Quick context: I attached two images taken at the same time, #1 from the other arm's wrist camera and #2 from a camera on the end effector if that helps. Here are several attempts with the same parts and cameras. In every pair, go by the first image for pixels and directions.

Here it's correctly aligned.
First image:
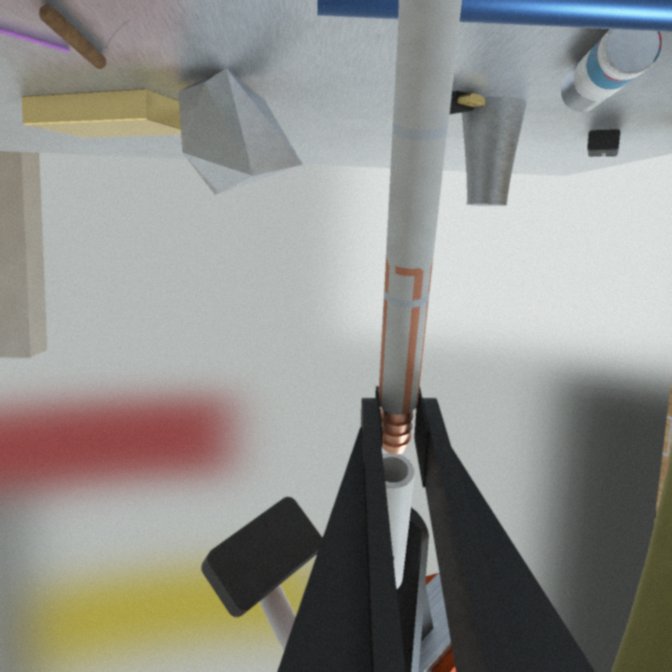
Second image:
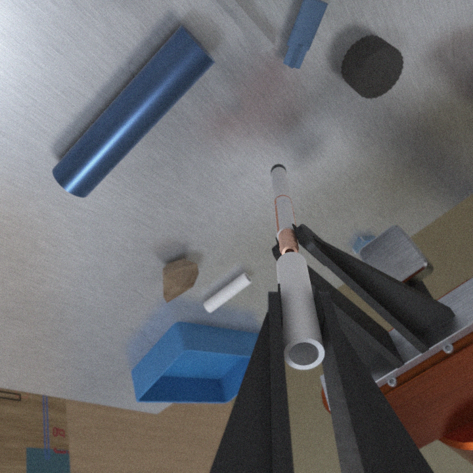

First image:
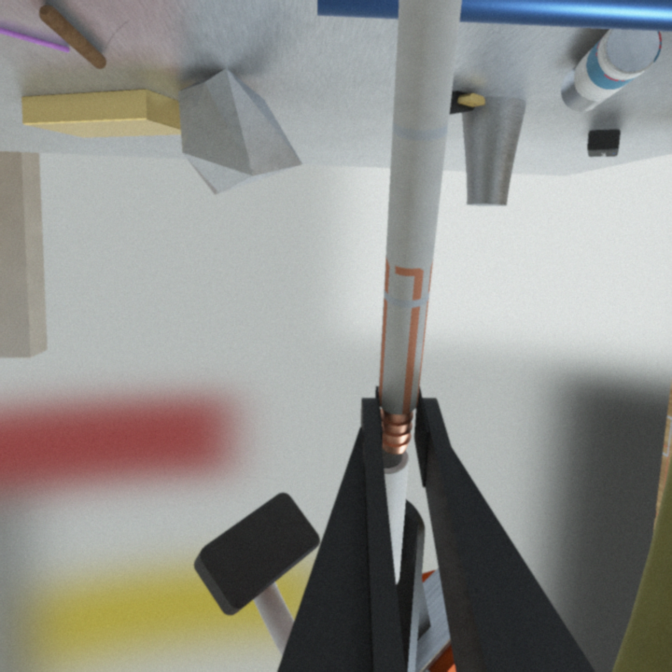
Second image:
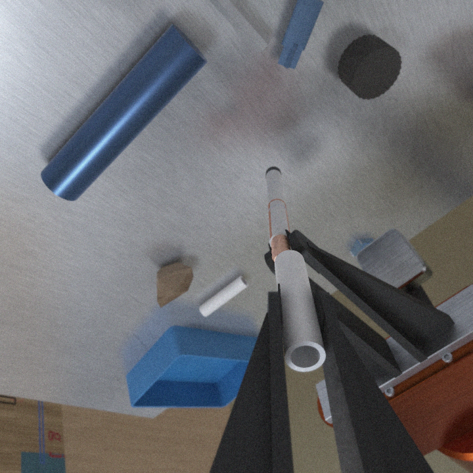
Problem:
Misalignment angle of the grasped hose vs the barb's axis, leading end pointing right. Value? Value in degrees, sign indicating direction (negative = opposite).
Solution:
-0.8

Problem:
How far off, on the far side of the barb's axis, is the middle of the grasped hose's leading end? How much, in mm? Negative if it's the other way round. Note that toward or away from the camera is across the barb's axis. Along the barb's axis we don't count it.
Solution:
-1.8

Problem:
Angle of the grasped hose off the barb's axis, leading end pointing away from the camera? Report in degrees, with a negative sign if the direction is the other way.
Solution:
2.5
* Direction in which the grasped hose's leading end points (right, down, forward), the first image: [-0.01, -0.82, -0.58]

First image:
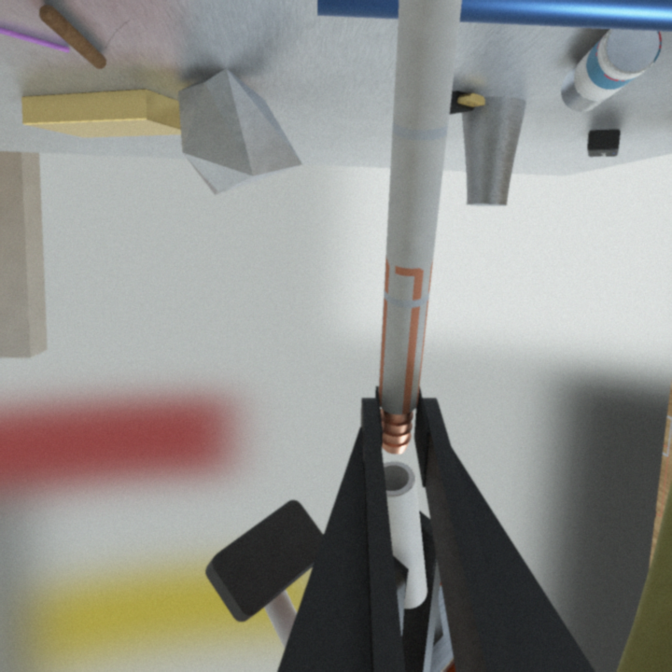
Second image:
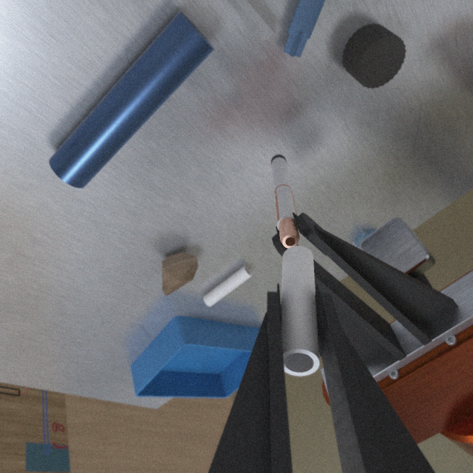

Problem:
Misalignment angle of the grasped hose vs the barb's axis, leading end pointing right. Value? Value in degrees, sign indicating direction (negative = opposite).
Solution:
-8.3

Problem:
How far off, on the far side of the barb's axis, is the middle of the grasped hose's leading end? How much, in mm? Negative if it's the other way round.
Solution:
-3.4

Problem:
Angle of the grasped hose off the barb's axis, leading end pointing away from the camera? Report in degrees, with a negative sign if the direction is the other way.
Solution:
1.5
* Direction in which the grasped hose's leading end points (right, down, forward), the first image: [-0.14, -0.81, -0.57]

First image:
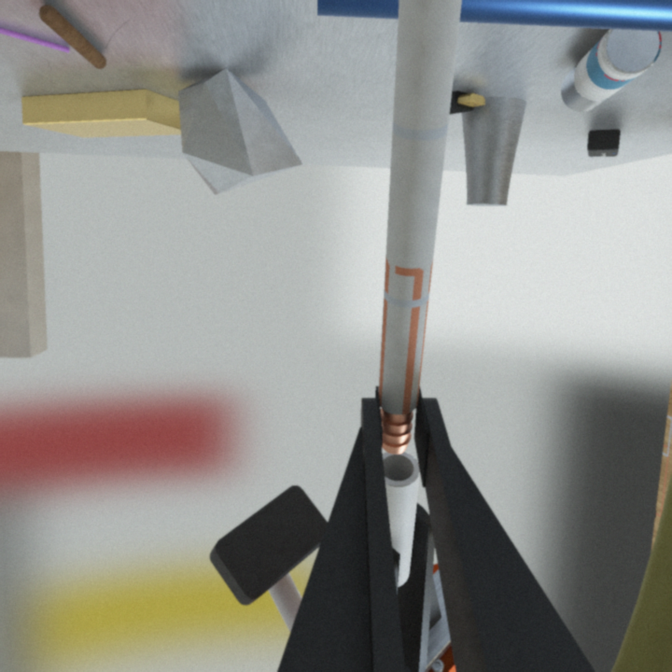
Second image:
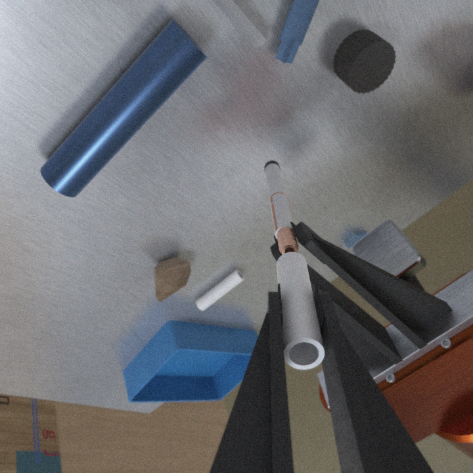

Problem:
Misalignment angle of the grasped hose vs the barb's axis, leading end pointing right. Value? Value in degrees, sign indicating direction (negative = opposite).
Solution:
-0.8

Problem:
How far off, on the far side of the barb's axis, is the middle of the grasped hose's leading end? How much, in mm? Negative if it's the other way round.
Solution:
-1.0

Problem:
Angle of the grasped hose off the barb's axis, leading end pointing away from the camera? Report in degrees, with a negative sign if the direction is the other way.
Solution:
-2.1
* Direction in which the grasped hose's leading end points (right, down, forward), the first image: [-0.02, -0.77, -0.64]
